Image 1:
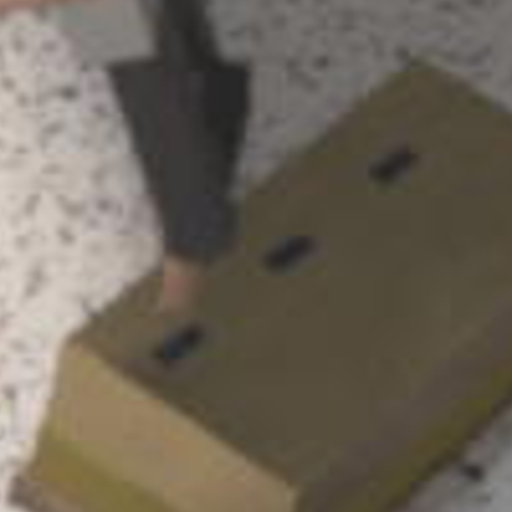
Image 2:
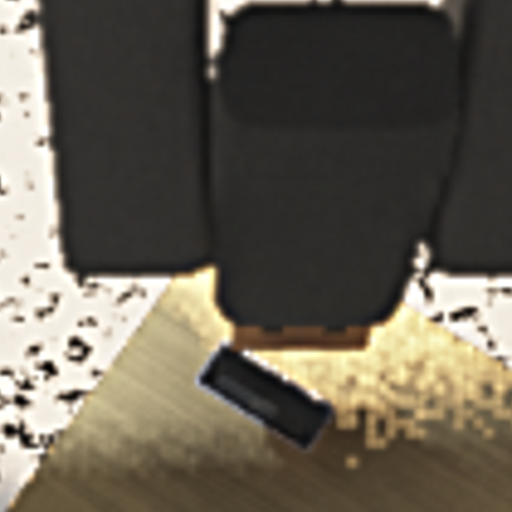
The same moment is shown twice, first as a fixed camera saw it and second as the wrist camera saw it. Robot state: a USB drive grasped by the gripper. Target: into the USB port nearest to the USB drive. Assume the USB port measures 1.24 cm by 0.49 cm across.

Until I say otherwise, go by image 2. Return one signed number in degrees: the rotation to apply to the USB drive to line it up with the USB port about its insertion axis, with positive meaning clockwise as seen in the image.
33
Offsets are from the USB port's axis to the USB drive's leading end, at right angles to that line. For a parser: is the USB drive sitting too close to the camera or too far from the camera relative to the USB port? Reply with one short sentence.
It is too far from the camera.
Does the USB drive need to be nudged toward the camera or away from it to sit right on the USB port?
Toward it
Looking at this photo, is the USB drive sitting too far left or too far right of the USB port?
It's sitting too far right.
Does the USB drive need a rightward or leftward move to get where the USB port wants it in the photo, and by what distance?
Leftward, 2 mm
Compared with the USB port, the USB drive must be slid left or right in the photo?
Left
